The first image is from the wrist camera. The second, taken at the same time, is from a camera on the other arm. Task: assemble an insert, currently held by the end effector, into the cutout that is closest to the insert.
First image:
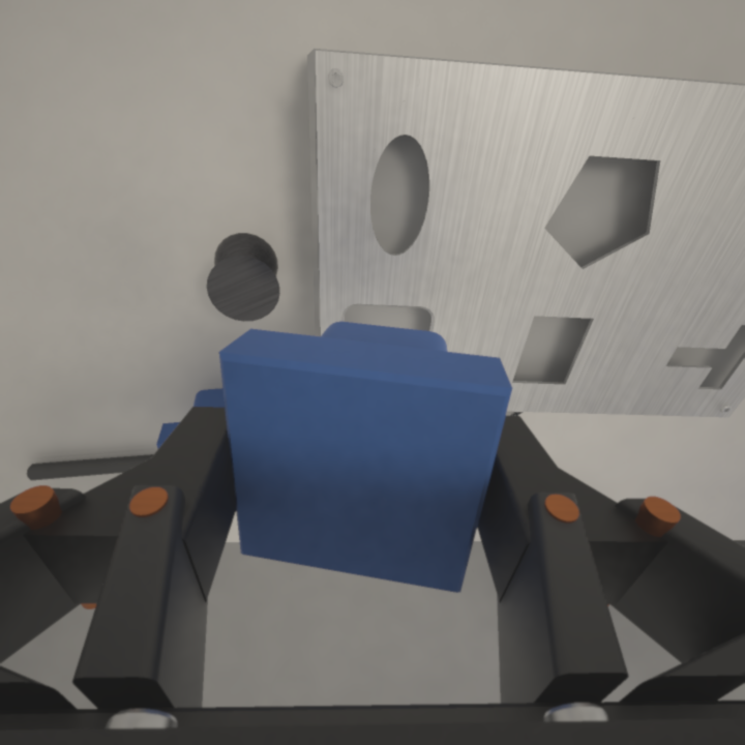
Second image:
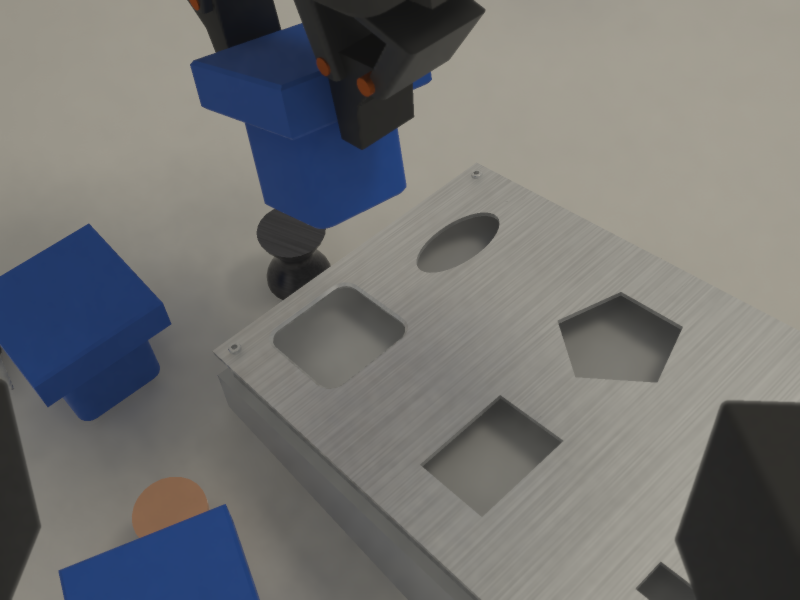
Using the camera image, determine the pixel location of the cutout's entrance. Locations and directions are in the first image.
(385,346)

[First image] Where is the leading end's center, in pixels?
(381,380)

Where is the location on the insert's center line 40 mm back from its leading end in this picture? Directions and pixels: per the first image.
(356,471)

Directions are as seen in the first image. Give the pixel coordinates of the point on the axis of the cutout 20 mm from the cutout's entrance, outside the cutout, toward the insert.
(389,374)

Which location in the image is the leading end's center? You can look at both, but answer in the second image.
(335,196)

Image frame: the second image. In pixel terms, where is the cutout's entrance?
(337,332)

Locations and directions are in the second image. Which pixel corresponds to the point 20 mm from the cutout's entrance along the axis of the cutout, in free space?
(324,289)

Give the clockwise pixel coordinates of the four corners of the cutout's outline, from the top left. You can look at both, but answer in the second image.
(265,337), (344,279), (411,327), (329,391)

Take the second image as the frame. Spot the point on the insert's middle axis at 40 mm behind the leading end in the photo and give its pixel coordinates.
(308,63)

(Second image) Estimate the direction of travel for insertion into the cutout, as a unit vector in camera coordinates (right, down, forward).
[0.15, 0.69, 0.71]

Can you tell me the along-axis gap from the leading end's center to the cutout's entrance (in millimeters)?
44.2 mm

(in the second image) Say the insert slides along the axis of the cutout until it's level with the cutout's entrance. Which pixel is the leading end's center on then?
(362,299)

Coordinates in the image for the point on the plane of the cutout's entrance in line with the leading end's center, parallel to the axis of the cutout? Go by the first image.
(376,312)

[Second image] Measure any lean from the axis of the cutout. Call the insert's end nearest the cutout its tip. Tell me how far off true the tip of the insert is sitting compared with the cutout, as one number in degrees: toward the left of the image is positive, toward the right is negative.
3.4°

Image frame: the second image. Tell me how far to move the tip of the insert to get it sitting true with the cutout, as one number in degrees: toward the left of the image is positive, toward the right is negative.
-3.4°

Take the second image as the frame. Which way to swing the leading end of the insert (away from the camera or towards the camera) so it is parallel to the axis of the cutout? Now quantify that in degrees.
Away, 13.7 degrees

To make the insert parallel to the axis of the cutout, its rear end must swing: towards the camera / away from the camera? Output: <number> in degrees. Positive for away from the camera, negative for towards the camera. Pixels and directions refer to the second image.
-13.7

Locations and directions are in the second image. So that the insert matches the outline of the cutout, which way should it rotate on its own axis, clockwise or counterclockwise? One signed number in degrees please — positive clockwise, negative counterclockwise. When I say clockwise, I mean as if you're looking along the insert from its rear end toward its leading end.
0.0

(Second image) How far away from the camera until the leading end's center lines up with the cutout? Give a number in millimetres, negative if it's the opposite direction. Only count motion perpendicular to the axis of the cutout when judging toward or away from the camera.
-11.4

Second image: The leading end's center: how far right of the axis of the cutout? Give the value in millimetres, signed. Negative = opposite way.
10.7
